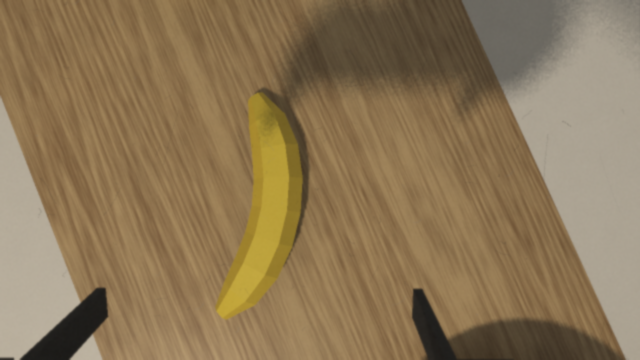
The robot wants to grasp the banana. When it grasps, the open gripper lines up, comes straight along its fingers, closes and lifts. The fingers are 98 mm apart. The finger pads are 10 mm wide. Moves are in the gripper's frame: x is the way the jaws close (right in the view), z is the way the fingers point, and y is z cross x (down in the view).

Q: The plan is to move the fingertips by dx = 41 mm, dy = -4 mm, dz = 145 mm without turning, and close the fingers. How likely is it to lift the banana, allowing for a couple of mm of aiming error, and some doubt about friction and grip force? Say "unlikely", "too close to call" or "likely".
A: unlikely

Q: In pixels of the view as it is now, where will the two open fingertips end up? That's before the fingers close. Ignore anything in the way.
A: (274, 193) and (437, 194)

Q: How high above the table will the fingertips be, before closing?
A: 8 mm

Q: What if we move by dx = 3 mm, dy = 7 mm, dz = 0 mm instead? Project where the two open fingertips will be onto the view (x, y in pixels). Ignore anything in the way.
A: (119, 320) and (420, 321)

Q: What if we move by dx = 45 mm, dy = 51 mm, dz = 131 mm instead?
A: (280, 287) and (445, 287)
